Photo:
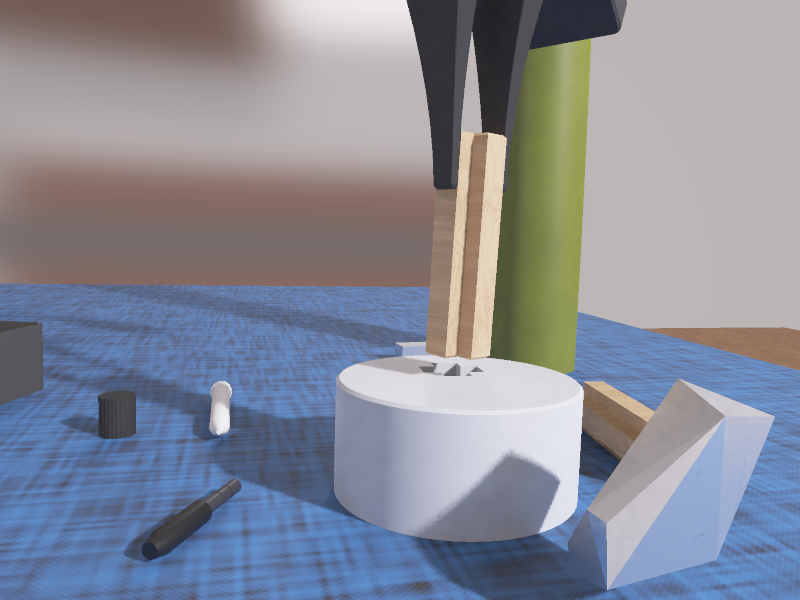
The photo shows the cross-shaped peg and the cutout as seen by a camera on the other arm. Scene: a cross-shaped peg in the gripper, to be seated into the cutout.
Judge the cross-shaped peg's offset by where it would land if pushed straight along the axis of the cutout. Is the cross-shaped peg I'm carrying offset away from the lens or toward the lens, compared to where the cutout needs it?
It's offset toward the lens.
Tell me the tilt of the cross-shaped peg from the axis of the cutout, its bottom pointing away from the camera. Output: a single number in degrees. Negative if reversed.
1.1
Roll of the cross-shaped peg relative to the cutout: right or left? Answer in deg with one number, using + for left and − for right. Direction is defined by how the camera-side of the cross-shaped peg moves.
-32.7
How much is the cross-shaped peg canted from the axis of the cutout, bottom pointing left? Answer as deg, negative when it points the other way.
1.9
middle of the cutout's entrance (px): [450, 369]
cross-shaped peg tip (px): [456, 353]
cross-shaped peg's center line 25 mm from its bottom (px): [460, 301]
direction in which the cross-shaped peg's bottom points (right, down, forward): [-0.06, 0.99, 0.12]
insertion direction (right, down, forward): [-0.03, 0.99, 0.10]
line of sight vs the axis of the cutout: 78.1 degrees
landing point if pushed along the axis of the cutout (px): [456, 374]
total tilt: 2.2 degrees
